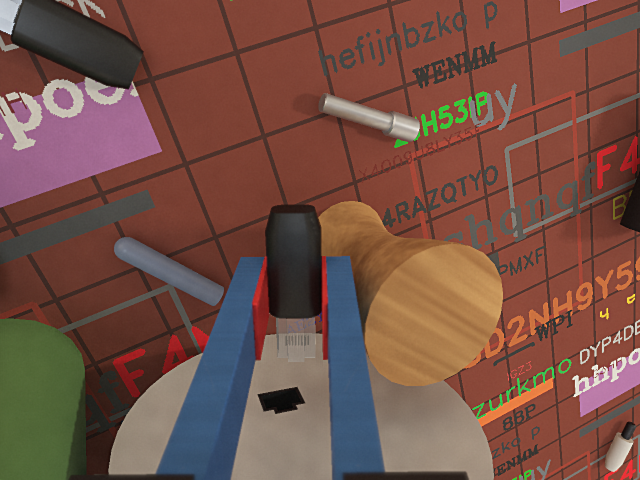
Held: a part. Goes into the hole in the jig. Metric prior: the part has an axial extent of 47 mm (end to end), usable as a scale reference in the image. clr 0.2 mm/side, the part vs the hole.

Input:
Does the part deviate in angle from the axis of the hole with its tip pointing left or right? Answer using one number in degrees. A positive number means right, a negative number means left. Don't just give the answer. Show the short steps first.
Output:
Tip at [296, 352]
30 mm back along its center line: [294, 264]
If it were straight, that would be at [299, 263]
The difference has a component of 4.6 px left
At about 3.42 px/mm, that's 4.6 / 3.42 = 1.3 mm
Its tail end leans asin(1.3 / 30) = 2° that way, so its tip points right
Answer: 2
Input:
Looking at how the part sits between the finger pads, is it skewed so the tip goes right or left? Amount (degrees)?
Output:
0°
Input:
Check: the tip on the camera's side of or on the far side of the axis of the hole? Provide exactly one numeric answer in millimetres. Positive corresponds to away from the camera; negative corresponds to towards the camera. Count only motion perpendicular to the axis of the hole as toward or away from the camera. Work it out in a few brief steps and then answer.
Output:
Tip at [296, 352], hole at [281, 398]
Gap along the axis ≈ 21.4 mm
Pushed straight in, it lands at [295, 408]
Its miss has a component of 9.8 px towards the camera
Scale that way ≈ 1.97 px/mm
Offset = 9.8 / 1.97 = 5.0 mm
Answer: -5.0
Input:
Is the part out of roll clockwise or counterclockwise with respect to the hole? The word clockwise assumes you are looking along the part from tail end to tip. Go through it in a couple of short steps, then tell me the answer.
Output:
Across its tip, its midline runs from [278, 352] to [315, 352]
Matched to the hole, that would run from [279, 356] to [314, 348]
So it's rolled about 19° clockwise
Answer: Clockwise
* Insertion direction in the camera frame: [-0.04, 0.94, 0.34]
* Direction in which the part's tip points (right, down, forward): [0.01, 0.94, 0.34]
